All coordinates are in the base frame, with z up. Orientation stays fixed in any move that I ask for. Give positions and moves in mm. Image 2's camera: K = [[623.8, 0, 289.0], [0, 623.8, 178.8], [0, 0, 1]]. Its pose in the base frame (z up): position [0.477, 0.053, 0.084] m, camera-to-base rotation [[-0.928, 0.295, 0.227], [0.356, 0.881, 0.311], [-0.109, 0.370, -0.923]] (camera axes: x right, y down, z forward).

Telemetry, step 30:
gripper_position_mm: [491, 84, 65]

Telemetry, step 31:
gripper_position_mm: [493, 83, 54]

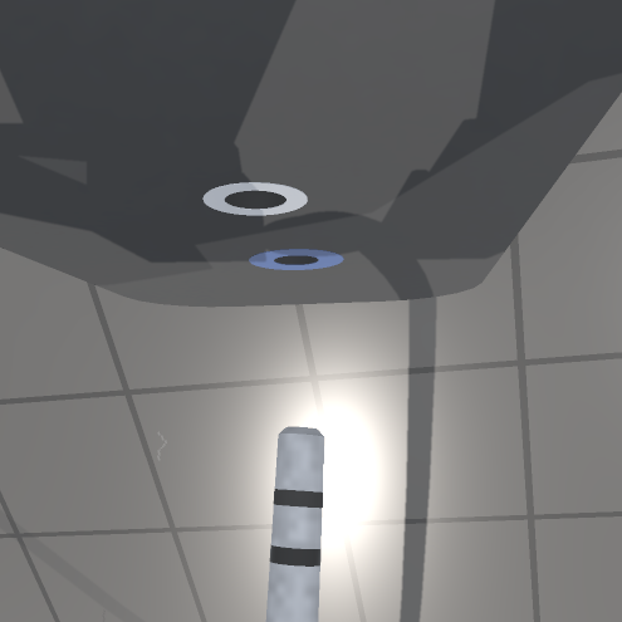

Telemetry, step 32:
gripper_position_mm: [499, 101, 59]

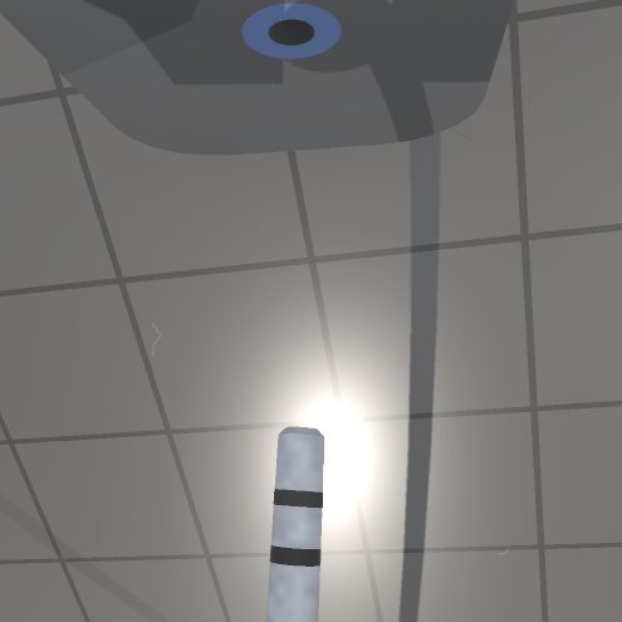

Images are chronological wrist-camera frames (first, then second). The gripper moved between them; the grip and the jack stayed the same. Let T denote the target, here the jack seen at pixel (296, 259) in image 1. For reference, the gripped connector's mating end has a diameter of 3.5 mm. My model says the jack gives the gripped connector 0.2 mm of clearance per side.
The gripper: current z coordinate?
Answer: 59

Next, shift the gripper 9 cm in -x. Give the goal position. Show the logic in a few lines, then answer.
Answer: Now at [499, 101, 59]
Move by [-90, 0, 0]
x: 499 - 90 = 409
y: 101 + 0 = 101
z: 59 + 0 = 59
=> [409, 101, 59]

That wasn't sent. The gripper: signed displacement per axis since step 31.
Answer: [6, 18, 5]
